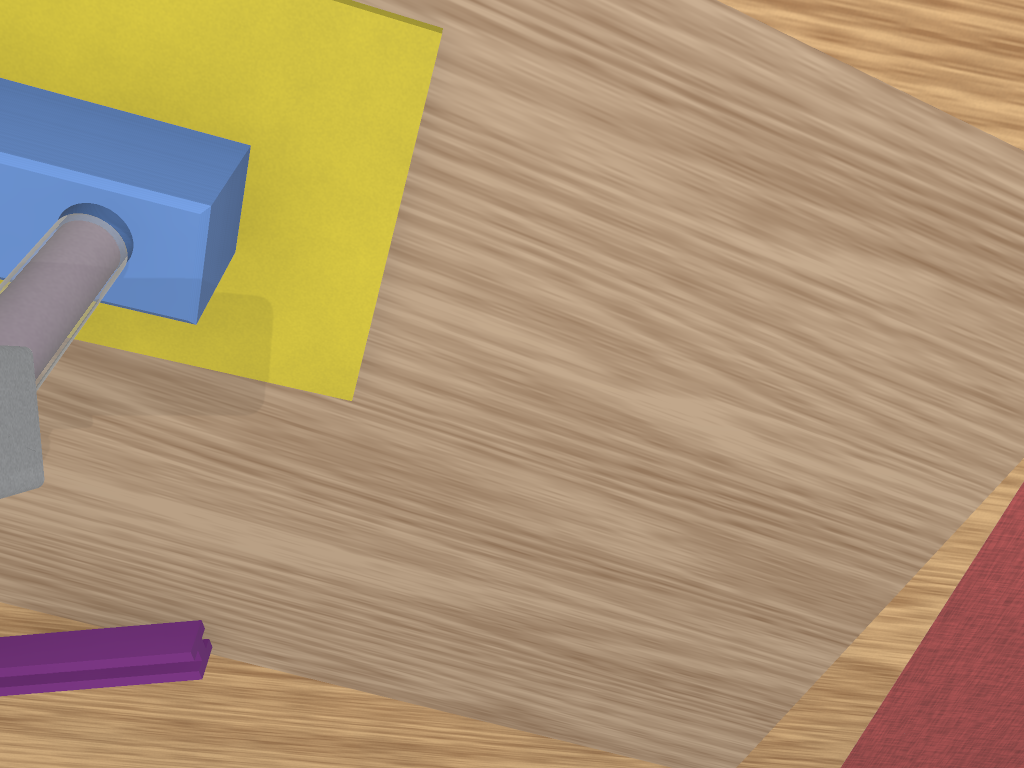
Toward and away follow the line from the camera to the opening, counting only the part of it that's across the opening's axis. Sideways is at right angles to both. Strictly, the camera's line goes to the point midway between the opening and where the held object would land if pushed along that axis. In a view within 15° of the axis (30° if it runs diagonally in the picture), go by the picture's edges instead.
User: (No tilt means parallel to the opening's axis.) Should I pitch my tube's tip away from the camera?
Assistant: Yes.
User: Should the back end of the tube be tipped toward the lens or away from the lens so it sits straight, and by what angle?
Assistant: Toward the lens, 5°
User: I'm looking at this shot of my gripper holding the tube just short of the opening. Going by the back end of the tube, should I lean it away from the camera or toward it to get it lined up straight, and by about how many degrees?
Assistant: Toward the camera, 5°
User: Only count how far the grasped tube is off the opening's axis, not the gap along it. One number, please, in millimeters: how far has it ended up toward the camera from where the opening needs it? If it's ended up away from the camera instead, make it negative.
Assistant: +4.9 mm
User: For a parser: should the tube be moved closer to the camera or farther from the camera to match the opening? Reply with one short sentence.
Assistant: It should be moved farther from the camera.
